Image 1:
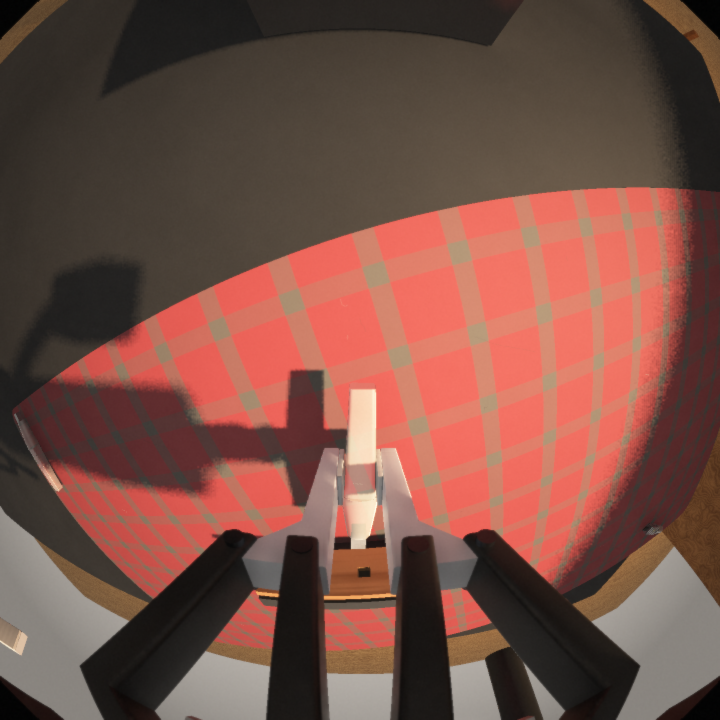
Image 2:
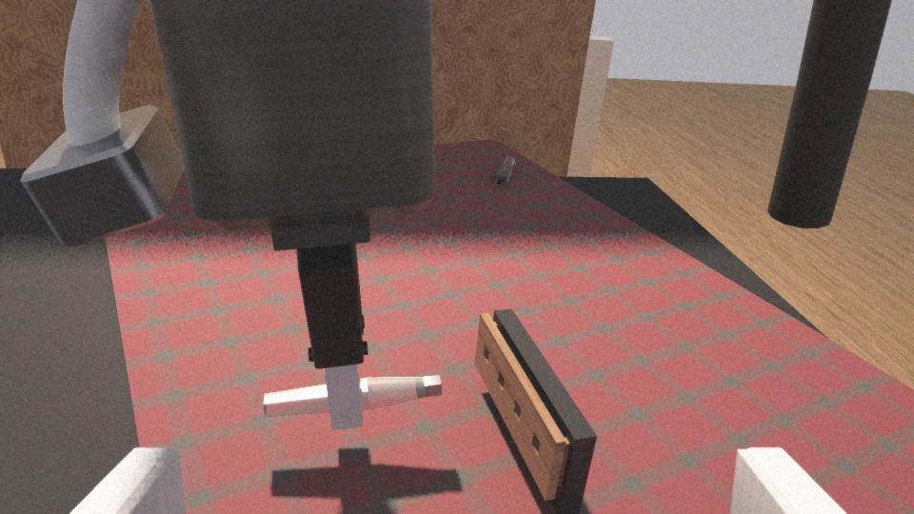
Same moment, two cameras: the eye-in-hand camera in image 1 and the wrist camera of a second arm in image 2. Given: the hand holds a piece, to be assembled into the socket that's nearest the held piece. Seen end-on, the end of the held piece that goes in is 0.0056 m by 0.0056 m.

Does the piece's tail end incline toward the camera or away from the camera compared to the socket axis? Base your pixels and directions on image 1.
away

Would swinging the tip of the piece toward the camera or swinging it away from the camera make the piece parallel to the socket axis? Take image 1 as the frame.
away

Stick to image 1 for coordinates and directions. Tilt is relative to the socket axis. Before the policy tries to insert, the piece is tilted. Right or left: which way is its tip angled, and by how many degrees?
Left, 7 degrees

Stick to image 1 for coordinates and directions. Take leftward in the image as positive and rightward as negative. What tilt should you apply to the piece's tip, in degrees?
-7°

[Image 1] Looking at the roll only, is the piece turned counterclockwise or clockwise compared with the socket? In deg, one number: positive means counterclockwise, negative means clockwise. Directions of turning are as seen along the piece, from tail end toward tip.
0

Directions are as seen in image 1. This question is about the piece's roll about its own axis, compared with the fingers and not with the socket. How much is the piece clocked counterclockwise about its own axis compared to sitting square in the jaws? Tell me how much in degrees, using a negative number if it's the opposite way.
0

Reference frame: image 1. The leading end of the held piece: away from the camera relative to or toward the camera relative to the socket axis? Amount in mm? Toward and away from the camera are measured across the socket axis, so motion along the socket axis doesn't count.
toward, 2 mm
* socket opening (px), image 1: (363, 572)
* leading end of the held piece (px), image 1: (358, 544)
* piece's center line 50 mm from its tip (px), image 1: (361, 437)
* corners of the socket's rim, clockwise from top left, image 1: (357, 567), (370, 566), (370, 576), (357, 577)
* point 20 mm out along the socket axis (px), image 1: (359, 548)
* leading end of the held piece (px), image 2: (440, 385)
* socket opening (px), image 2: (500, 380)
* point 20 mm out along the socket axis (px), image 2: (453, 386)
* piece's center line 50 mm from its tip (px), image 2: (310, 400)
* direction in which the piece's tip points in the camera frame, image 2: [0.98, -0.08, 0.15]
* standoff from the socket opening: 25 mm
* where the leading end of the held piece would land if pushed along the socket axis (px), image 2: (501, 377)
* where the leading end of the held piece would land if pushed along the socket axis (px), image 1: (364, 574)

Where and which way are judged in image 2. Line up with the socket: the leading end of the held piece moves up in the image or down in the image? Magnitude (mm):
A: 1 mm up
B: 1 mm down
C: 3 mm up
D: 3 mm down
B

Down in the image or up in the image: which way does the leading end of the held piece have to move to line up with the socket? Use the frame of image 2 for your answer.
down
